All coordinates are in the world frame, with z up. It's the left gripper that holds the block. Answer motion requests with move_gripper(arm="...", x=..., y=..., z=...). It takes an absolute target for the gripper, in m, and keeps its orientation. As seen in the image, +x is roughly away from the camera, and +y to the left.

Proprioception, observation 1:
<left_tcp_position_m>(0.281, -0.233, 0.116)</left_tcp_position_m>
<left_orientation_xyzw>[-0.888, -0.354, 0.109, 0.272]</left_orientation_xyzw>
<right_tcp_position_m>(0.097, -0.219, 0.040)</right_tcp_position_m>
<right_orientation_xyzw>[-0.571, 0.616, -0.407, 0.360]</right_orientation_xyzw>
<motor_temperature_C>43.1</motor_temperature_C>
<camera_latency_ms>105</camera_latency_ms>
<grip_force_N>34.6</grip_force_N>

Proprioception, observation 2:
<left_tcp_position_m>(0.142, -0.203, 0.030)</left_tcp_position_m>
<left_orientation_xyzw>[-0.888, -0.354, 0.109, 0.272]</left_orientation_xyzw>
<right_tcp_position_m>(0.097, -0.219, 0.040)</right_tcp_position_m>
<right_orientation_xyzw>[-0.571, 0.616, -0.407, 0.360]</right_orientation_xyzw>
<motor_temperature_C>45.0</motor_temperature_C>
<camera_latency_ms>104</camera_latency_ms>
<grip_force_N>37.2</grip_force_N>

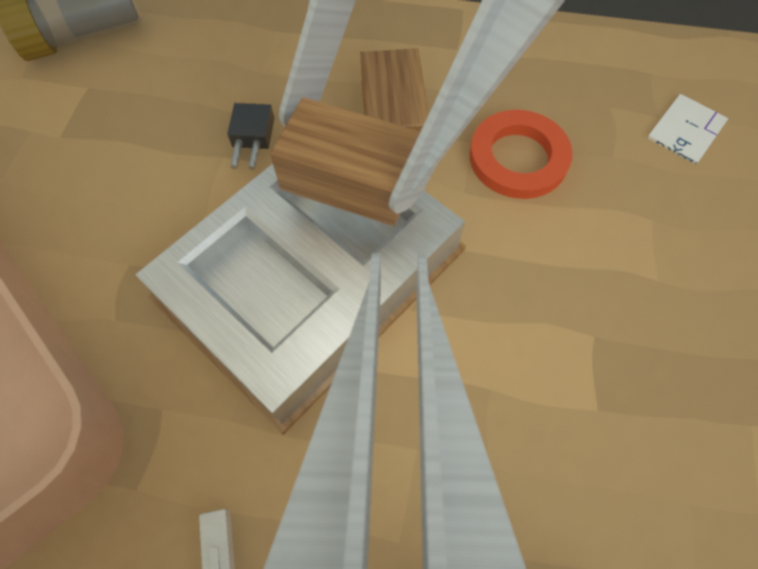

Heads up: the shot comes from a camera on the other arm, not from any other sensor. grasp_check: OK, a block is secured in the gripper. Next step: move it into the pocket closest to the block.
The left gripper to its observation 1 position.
move_gripper(arm="left", x=0.281, y=-0.233, z=0.116)

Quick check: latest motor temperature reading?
45.0 C

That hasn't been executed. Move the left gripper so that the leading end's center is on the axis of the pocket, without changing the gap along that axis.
move_gripper(arm="left", x=0.142, y=-0.200, z=0.030)

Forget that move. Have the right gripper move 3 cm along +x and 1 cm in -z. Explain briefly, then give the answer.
Now at (0.097, -0.219, 0.040)
Move by (0.030, 0.000, -0.010)
x: 0.097 + 0.030 = 0.127
y: -0.219 + 0.000 = -0.219
z: 0.040 - 0.010 = 0.030
=> move_gripper(arm="right", x=0.127, y=-0.219, z=0.030)
